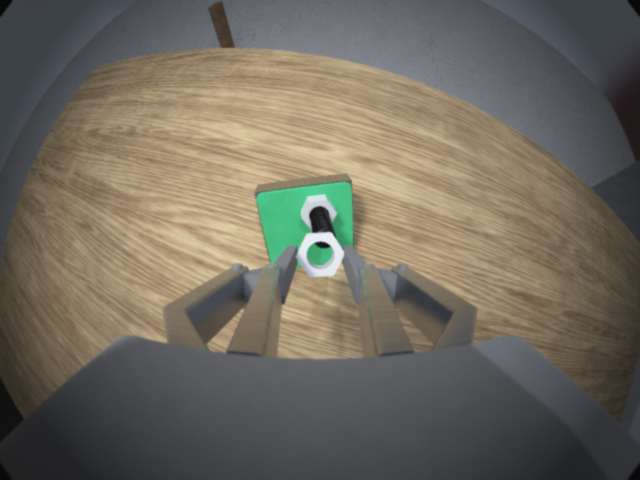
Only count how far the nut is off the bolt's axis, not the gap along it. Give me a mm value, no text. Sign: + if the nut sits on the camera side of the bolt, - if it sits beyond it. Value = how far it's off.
-2.2

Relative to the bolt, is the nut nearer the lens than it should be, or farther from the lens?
Farther

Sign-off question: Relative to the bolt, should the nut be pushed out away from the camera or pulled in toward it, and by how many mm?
In toward the camera, 2.2 mm

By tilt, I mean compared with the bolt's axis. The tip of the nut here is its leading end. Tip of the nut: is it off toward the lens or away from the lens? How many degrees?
Away from the lens, 26°

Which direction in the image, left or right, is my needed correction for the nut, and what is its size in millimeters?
Right, 5.6 mm
